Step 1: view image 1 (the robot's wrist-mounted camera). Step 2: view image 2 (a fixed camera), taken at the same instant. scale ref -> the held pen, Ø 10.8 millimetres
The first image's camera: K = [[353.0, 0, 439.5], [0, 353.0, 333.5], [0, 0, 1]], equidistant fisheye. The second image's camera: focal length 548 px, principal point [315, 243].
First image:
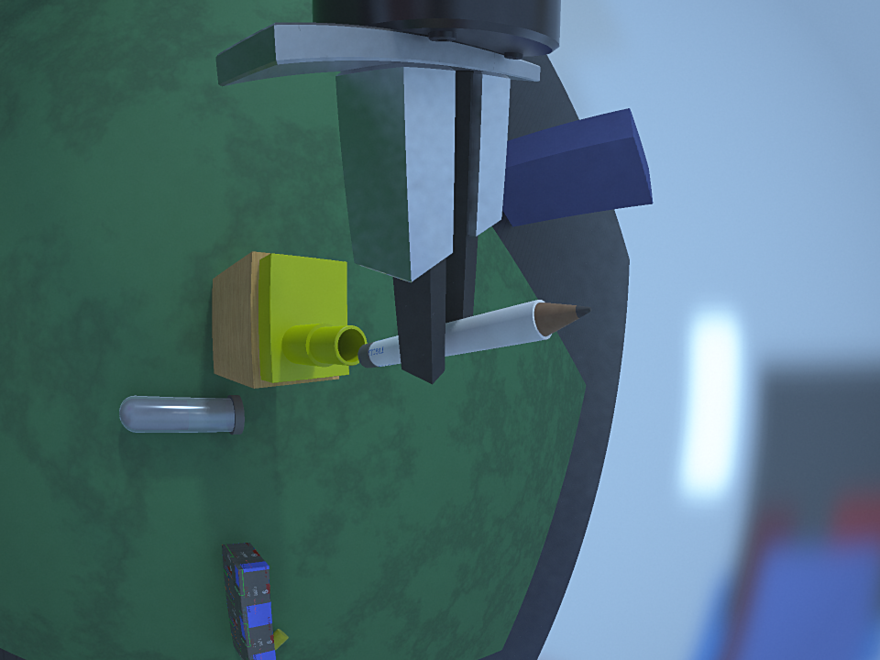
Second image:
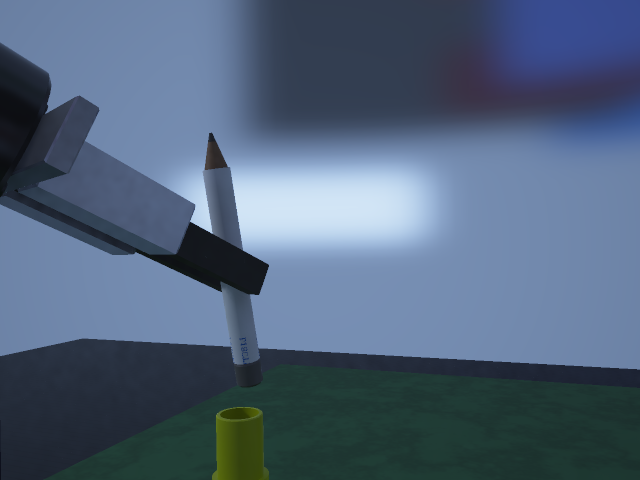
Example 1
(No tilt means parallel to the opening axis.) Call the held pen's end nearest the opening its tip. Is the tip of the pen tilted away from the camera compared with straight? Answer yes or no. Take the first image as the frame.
yes
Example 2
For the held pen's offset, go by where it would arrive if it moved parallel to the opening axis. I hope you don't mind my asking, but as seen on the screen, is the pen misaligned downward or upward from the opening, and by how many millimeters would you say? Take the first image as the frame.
Downward, 4.6 mm
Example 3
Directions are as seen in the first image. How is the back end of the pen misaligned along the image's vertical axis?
Tilted up
